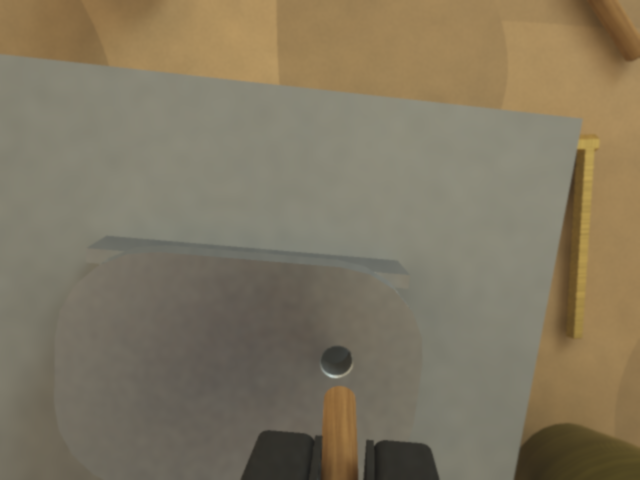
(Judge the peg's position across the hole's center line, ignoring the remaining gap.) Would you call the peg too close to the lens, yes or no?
No

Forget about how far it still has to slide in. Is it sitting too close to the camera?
No

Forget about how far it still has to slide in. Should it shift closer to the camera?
Yes

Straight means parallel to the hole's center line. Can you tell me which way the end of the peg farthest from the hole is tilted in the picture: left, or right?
Left

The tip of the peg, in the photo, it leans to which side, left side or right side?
right

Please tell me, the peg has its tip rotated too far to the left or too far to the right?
Too far to the right.

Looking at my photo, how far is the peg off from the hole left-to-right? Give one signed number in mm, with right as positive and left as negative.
-0.9 mm

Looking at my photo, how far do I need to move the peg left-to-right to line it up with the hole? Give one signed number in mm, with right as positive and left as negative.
+0.9 mm

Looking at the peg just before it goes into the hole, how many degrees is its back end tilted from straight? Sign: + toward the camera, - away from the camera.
-5°

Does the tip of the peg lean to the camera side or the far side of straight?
It leans to the camera side, by 5°.

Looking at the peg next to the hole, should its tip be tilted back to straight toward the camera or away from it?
Its tip should be tilted back away from the camera.
